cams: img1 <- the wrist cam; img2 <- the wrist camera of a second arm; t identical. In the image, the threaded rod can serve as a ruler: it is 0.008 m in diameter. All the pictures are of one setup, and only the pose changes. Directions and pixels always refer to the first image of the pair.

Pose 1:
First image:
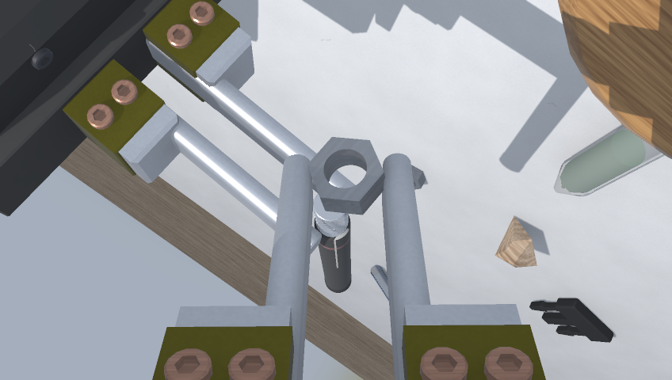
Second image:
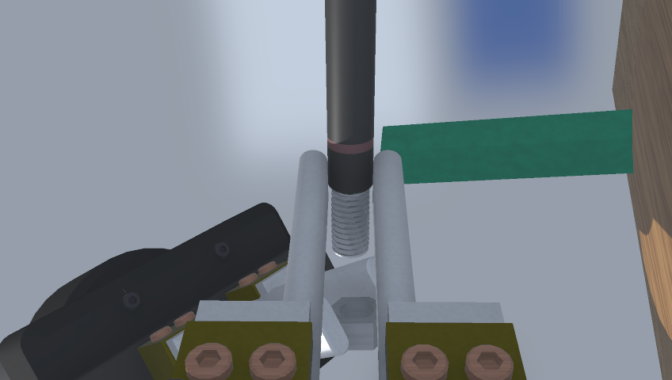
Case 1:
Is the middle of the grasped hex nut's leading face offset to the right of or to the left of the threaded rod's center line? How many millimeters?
right, 4.3 mm
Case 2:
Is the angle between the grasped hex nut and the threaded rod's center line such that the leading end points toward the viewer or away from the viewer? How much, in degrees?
toward, 7°
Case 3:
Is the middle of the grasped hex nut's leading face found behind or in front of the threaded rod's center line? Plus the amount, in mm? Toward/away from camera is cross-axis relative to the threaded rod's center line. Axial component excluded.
in front, 1.9 mm

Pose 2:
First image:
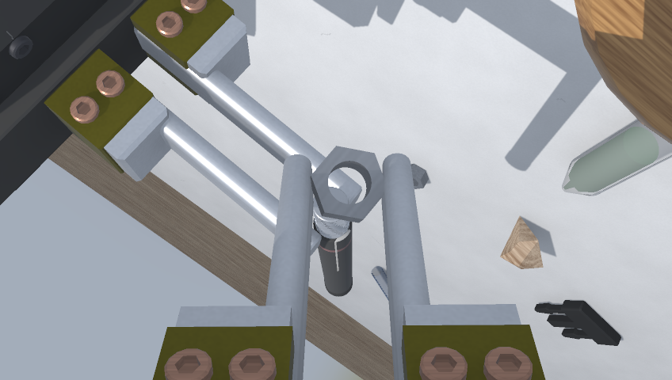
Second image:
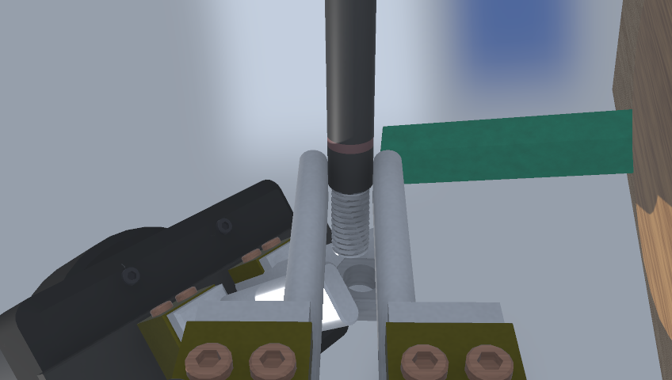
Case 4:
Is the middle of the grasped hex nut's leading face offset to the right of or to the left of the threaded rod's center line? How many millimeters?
right, 3.2 mm
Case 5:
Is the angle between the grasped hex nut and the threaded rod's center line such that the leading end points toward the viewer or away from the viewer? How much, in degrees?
away, 9°
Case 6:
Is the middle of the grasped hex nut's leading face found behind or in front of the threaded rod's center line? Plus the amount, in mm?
behind, 0.3 mm

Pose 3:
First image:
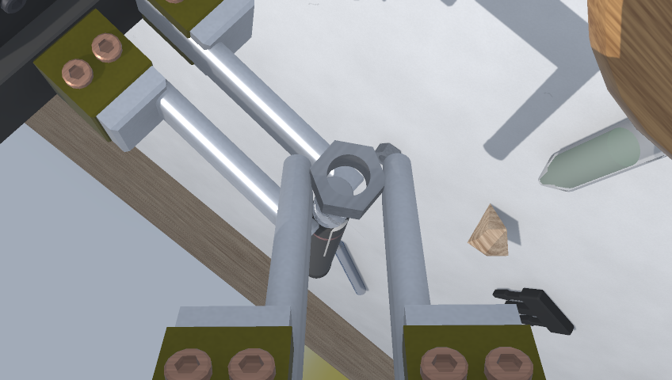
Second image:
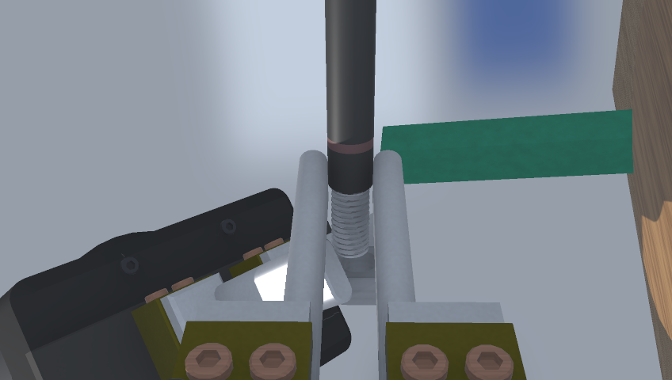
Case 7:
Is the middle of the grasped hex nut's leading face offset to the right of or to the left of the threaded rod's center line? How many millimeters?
right, 1.6 mm
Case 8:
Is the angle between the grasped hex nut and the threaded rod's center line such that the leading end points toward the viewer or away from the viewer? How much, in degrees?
toward, 2°
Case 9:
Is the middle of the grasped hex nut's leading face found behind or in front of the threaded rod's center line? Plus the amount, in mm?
behind, 1.3 mm
